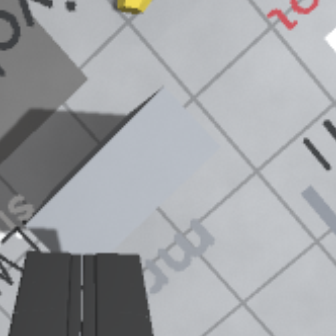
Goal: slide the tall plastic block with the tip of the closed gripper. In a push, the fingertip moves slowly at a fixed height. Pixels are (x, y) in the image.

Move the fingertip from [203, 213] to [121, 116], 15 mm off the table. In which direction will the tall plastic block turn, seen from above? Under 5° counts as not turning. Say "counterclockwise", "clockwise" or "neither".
counterclockwise
